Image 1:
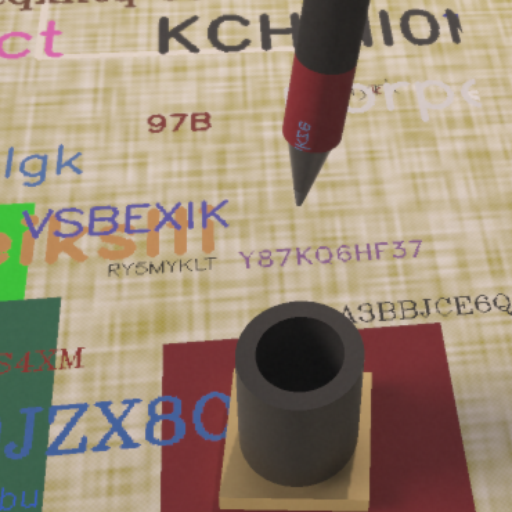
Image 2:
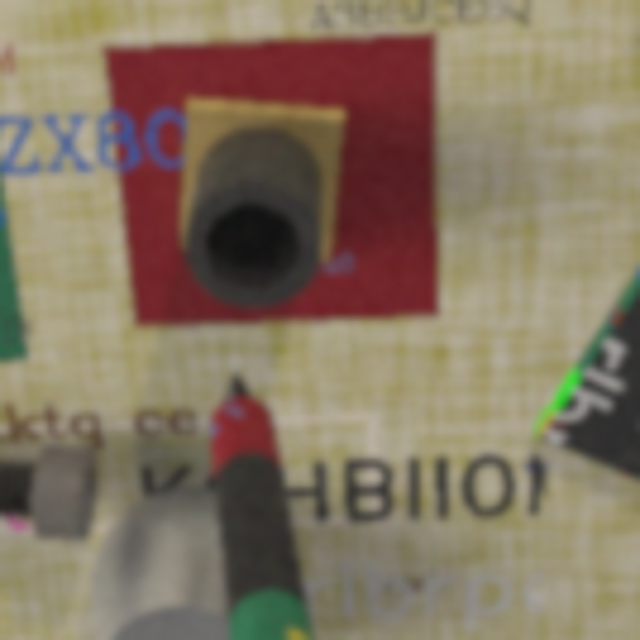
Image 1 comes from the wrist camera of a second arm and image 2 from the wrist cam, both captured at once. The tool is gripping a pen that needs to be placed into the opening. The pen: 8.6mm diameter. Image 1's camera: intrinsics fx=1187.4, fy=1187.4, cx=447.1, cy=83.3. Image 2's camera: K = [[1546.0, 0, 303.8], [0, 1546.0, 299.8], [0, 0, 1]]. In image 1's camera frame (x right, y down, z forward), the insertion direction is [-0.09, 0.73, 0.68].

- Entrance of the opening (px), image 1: (300, 353)
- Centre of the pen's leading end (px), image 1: (298, 204)
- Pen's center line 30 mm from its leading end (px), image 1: (327, 50)
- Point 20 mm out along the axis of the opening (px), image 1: (301, 282)
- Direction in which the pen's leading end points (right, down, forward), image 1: [-0.21, 0.76, 0.62]
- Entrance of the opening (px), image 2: (252, 247)
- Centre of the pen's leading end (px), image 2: (234, 373)
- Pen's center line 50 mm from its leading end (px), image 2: (263, 579)
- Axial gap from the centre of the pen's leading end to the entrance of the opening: 0.0401 m
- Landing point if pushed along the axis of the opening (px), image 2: (249, 250)
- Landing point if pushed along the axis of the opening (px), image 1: (296, 356)

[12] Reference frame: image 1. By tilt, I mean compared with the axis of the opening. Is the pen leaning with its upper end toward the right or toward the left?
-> Its upper end is leaning toward the right.

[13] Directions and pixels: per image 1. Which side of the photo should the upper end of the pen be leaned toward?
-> The left.

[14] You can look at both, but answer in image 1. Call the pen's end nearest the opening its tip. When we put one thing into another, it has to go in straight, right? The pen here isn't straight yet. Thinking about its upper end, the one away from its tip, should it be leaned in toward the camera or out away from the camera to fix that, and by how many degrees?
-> In toward the camera, 3 degrees.

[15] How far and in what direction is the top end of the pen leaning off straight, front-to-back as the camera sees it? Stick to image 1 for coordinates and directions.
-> 3° away from the camera

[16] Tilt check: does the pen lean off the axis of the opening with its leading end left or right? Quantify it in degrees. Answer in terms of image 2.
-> Left, 7°

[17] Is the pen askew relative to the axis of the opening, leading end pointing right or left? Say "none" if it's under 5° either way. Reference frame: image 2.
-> Left

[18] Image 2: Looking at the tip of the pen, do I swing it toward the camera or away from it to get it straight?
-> Toward

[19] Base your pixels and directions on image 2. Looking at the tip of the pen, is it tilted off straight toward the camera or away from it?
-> Away
